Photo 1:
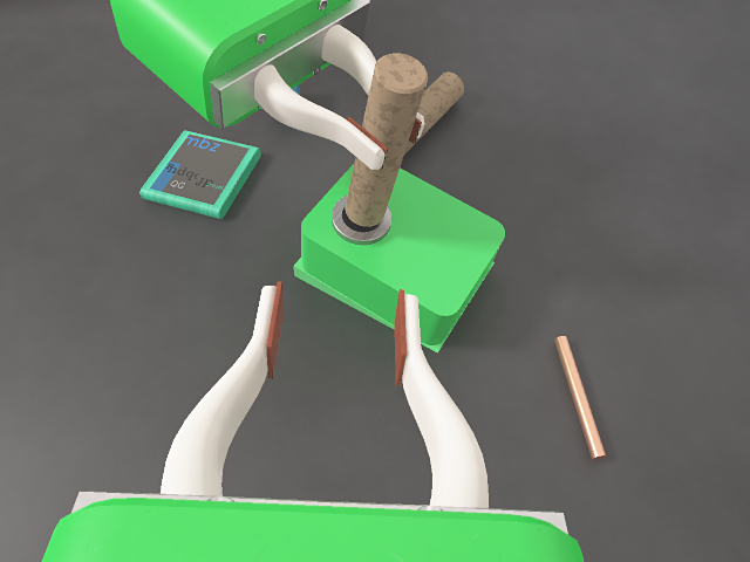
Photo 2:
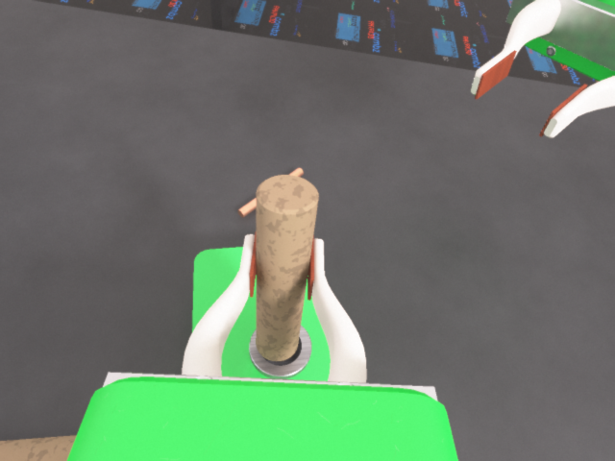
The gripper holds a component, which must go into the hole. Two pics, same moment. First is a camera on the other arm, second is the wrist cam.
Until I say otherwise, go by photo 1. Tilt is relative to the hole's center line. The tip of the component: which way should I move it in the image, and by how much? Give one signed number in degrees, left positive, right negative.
-4°

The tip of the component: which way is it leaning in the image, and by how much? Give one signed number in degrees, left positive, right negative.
4°

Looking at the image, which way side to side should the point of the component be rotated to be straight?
Right

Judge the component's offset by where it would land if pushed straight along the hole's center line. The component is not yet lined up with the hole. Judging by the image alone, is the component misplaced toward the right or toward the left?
Toward the right

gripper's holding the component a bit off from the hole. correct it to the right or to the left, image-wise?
to the left

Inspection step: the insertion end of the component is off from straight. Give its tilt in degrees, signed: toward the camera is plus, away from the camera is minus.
-3°

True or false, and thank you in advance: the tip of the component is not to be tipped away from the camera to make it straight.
True

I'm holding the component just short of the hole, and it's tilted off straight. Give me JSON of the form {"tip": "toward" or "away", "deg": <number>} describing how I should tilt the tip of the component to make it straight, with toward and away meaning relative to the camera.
{"tip": "toward", "deg": 3}

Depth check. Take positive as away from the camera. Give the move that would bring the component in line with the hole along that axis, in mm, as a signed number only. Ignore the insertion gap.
-1.5

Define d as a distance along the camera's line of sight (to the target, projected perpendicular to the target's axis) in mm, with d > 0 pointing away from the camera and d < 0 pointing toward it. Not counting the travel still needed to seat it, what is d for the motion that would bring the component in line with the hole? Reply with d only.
-1.5
